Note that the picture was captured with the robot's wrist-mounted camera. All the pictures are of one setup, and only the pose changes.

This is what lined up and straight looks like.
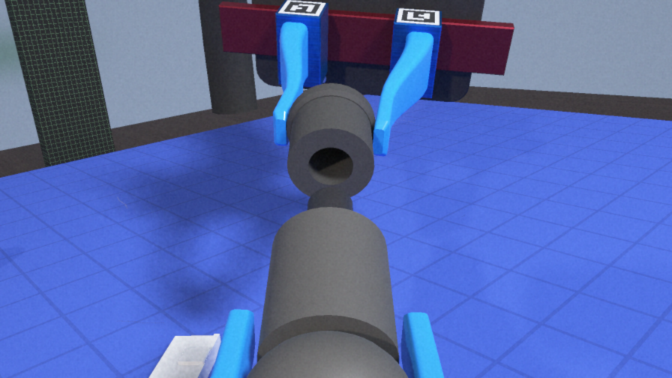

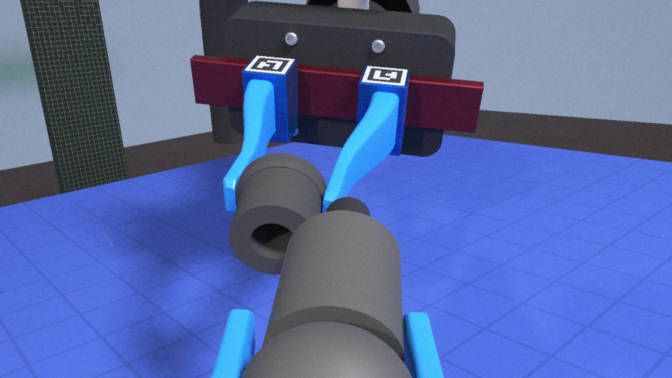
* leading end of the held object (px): (348, 214)
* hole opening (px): (273, 241)

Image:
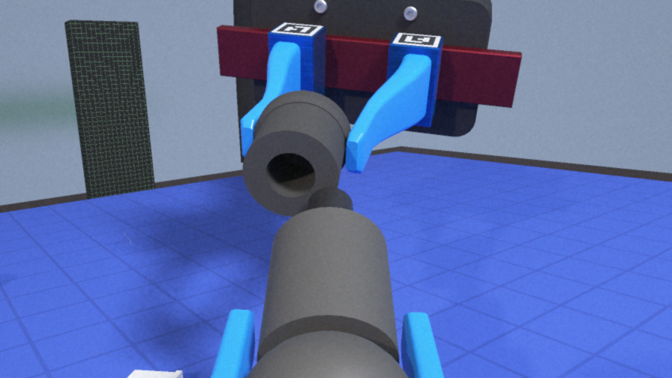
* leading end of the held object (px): (330, 204)
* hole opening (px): (290, 175)

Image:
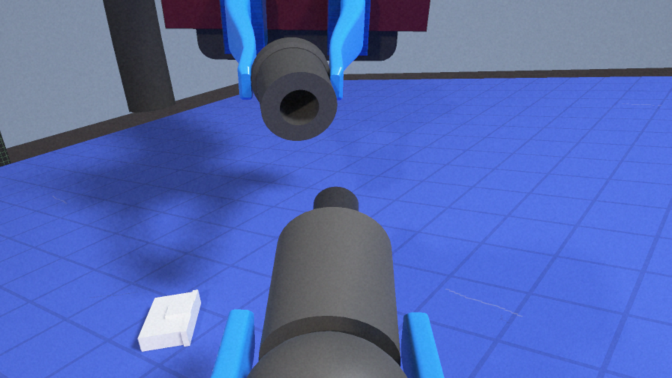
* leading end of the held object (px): (336, 203)
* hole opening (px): (299, 107)

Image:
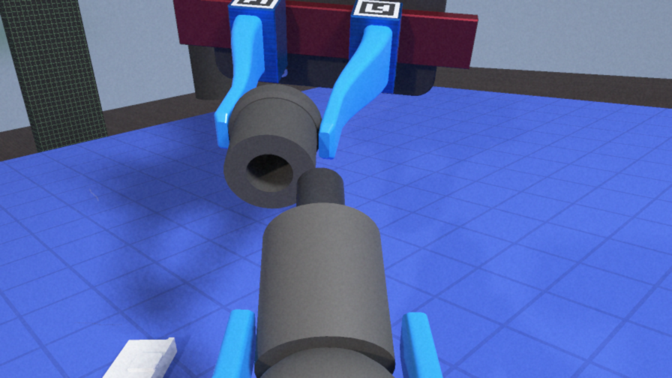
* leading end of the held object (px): (320, 183)
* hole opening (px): (269, 173)

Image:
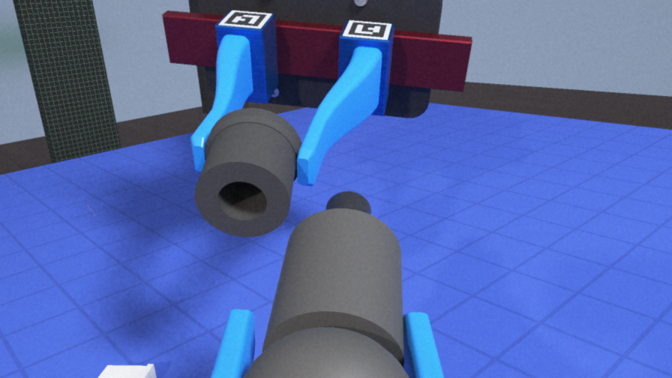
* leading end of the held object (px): (348, 208)
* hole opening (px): (242, 201)
